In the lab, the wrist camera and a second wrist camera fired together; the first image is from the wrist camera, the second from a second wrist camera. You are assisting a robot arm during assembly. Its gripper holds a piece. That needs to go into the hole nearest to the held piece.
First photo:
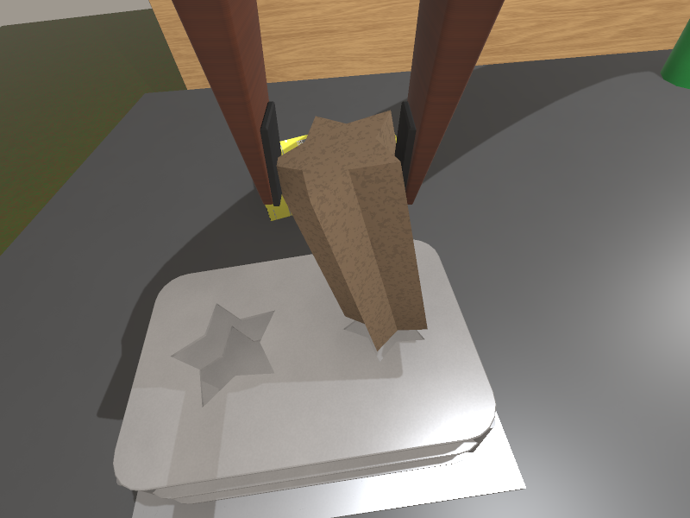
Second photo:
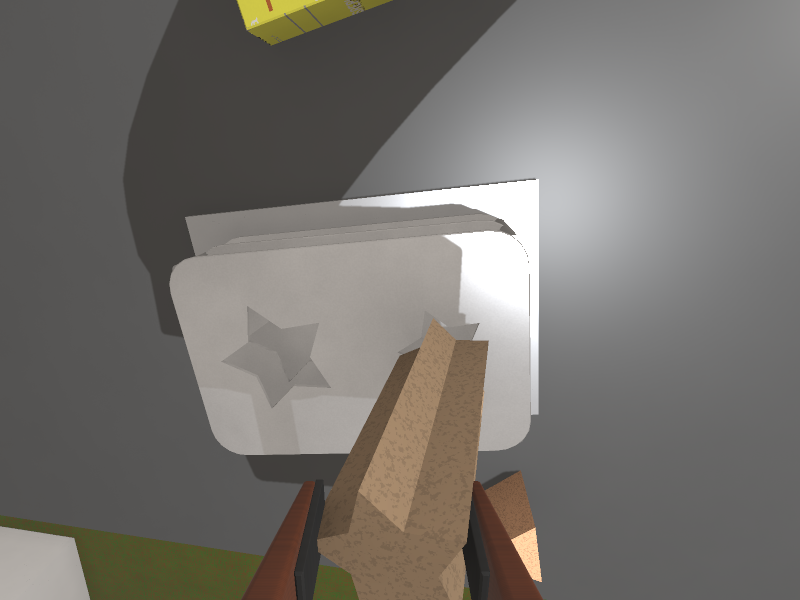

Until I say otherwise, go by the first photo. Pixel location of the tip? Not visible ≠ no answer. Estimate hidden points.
(387, 310)
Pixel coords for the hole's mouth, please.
(384, 322)
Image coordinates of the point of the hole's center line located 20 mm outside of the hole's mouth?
(384, 298)
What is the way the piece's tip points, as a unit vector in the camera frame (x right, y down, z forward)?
[0.26, 0.61, 0.75]
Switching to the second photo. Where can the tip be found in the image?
(446, 361)
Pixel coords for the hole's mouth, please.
(442, 350)
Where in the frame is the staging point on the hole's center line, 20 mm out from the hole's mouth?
(443, 374)
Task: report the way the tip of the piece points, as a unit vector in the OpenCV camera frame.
[0.26, -0.34, 0.90]
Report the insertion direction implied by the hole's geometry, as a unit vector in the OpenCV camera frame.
[0.11, -0.33, 0.94]
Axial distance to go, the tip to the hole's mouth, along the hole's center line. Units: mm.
10.2 mm
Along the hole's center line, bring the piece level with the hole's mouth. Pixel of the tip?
(446, 349)
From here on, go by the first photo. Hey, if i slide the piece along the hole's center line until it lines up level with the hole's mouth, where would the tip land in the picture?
(387, 322)
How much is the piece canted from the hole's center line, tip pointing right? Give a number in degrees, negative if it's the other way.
9
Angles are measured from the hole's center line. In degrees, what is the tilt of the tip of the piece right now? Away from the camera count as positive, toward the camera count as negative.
+2°
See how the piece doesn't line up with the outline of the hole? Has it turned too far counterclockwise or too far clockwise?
clockwise
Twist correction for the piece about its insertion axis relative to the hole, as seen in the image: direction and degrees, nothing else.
counterclockwise 6°
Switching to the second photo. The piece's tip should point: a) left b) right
a
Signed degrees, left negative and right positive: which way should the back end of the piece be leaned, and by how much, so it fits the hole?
+9°
